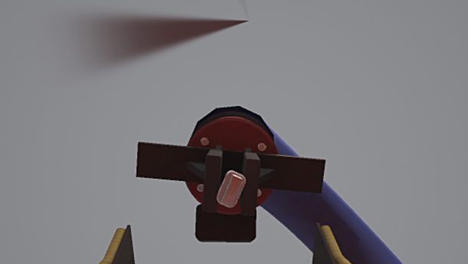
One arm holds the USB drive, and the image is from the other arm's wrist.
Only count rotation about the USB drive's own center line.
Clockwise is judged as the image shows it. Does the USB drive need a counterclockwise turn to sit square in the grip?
yes
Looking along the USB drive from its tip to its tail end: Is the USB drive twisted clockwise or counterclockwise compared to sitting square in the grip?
clockwise
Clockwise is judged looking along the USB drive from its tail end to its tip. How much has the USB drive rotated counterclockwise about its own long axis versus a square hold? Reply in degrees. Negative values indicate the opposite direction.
19
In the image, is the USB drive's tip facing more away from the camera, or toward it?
toward
